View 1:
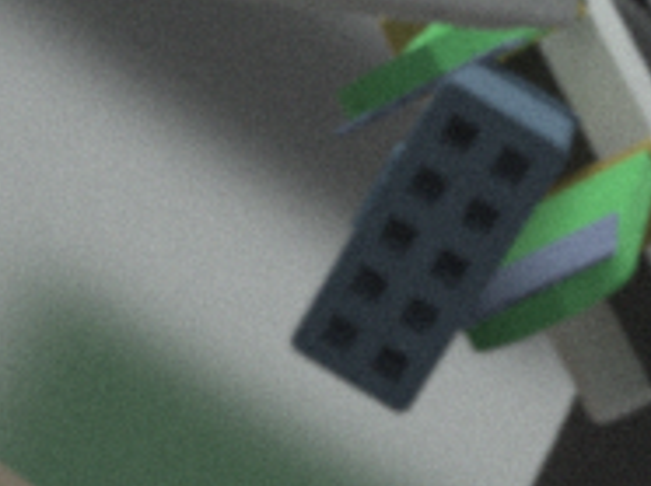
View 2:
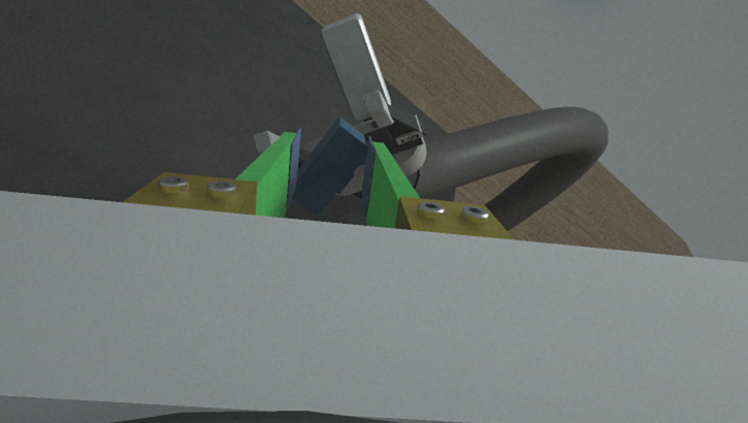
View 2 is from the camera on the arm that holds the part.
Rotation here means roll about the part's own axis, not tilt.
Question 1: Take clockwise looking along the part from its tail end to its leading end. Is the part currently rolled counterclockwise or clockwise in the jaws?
clockwise
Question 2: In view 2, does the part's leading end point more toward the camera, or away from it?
away
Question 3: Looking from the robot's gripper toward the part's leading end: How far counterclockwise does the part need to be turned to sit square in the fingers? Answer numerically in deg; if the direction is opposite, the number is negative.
31
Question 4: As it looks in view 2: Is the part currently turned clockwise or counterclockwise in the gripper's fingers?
clockwise
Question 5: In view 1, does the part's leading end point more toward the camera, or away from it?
toward
